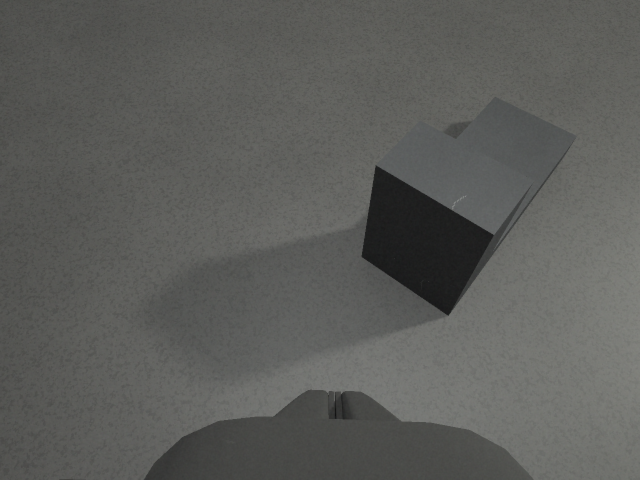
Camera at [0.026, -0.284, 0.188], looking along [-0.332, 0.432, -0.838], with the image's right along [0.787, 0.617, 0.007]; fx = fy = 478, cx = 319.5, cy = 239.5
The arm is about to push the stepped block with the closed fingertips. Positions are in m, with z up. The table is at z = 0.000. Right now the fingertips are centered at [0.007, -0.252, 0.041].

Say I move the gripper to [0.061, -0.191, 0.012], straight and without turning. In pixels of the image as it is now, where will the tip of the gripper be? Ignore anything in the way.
[547, 382]

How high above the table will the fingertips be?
0.012 m

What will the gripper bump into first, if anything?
Nothing

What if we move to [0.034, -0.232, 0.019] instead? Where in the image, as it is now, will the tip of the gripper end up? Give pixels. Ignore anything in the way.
[430, 421]

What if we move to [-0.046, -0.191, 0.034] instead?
[320, 201]

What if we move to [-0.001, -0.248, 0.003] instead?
[318, 407]

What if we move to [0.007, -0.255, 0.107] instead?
[335, 322]

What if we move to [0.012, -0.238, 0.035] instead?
[371, 381]
